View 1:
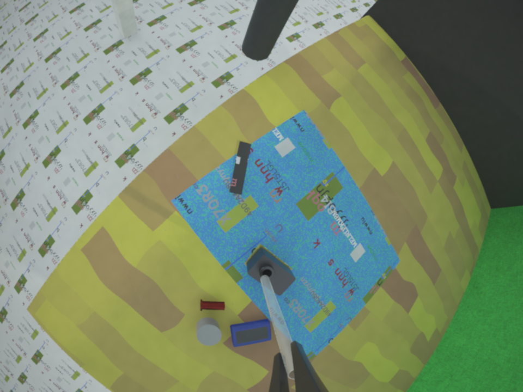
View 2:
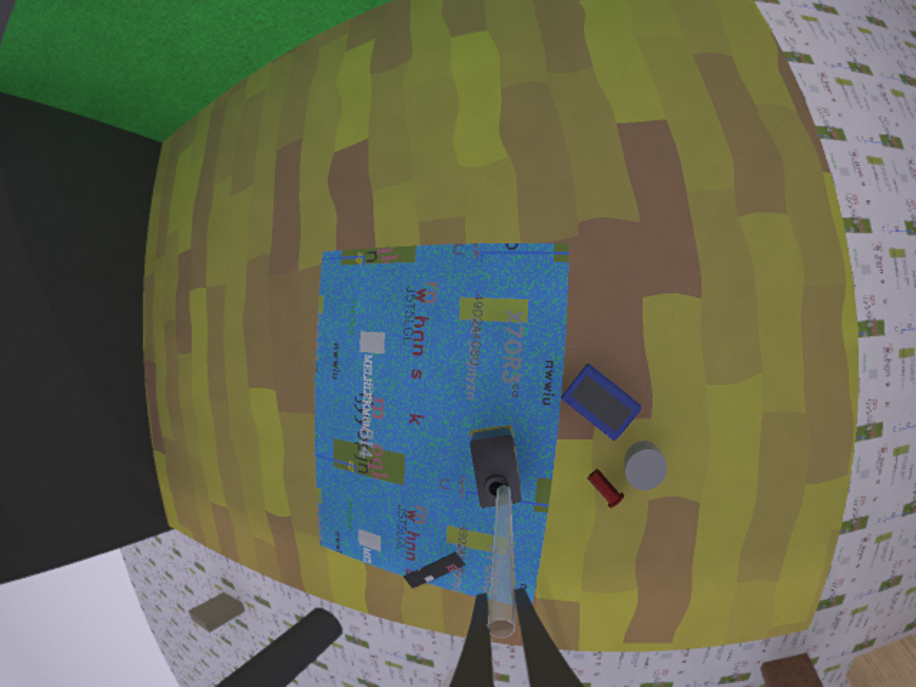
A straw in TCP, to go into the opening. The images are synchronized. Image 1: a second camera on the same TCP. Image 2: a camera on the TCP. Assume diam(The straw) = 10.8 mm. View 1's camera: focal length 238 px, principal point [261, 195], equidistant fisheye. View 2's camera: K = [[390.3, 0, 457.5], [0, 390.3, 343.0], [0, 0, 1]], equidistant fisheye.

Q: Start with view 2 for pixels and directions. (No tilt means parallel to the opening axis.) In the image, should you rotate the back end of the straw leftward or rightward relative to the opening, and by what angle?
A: Rightward, 2°

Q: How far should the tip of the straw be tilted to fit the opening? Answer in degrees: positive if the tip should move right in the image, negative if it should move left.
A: -2°

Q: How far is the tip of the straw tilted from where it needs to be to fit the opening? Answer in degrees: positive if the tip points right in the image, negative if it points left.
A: +2°

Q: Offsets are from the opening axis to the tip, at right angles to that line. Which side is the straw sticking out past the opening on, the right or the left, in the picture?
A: right

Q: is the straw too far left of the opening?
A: no
